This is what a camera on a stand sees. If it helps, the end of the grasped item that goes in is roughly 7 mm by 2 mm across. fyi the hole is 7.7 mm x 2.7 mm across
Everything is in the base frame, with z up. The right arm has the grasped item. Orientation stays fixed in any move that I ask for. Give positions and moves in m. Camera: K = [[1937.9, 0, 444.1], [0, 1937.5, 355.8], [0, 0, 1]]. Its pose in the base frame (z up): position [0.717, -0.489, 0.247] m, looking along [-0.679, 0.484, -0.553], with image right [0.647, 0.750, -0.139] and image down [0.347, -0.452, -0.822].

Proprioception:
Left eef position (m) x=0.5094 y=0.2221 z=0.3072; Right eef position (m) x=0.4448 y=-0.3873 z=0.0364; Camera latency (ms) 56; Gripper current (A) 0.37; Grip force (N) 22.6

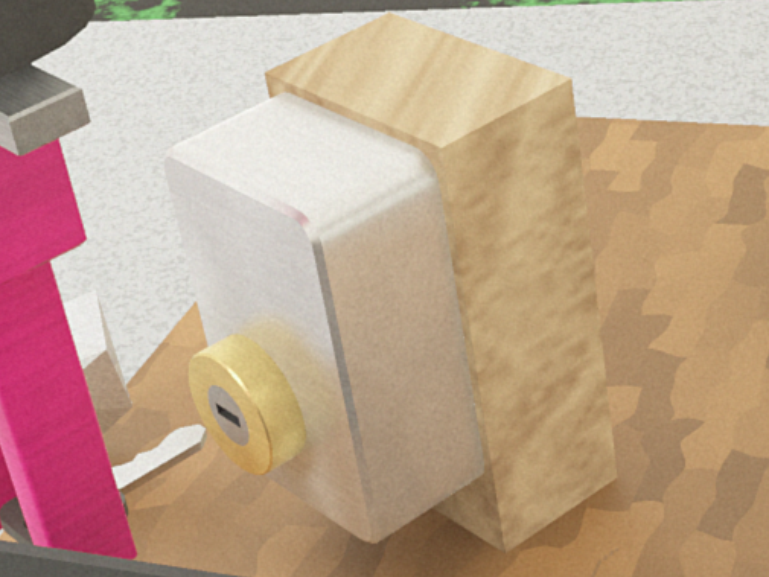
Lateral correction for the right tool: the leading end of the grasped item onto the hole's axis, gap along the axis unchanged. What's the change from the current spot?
x=0.0000 y=0.0000 z=0.0001
